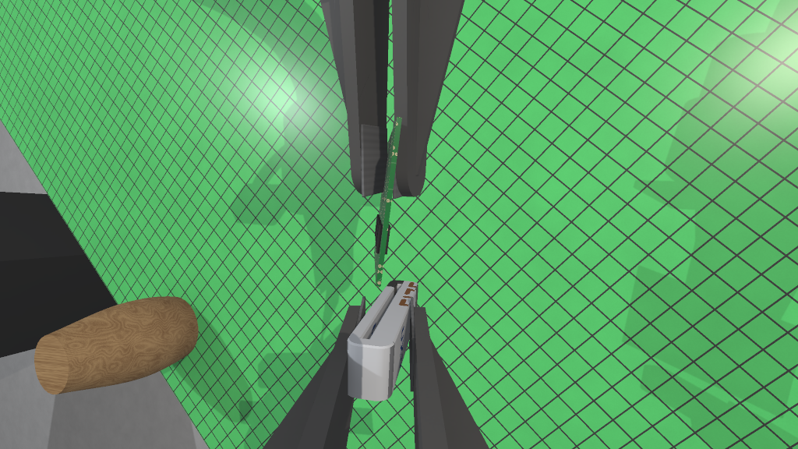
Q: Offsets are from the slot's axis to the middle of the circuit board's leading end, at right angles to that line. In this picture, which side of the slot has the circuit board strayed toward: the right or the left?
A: It has strayed toward the left.

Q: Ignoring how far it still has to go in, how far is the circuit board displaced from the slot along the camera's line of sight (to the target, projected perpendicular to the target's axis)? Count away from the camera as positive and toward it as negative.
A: +11 mm

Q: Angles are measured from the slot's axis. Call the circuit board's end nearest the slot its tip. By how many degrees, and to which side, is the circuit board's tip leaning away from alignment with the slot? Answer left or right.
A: 5 degrees, left

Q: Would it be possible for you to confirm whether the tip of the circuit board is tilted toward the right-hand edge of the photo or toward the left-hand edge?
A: It is tilted toward the left-hand edge.

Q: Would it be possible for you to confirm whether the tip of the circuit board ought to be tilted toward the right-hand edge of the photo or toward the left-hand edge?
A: It ought to be tilted toward the right-hand edge.
